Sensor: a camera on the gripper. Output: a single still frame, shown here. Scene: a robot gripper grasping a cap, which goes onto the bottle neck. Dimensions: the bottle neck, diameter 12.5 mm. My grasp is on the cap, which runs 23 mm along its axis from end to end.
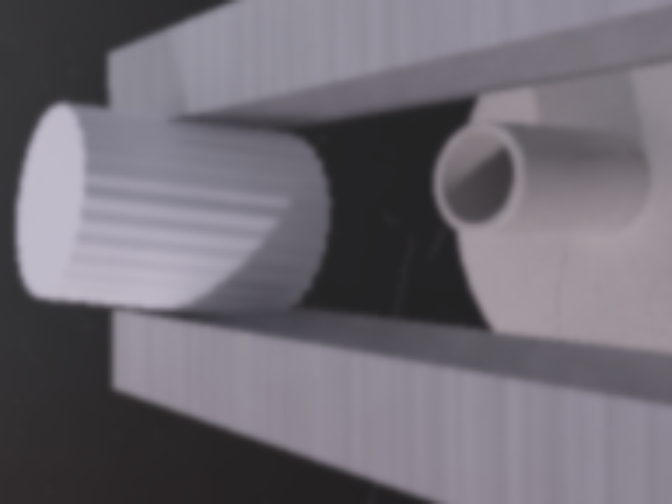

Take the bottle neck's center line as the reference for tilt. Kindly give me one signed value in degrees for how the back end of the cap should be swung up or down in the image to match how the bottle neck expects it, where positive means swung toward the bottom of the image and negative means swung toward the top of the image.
+4°
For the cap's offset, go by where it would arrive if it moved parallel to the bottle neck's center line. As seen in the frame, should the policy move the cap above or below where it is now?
Above
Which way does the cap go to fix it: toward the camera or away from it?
Away from the camera, 6 mm.
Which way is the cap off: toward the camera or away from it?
Toward the camera, 6 mm.
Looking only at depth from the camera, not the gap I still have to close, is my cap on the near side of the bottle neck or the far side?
It's on the near side.
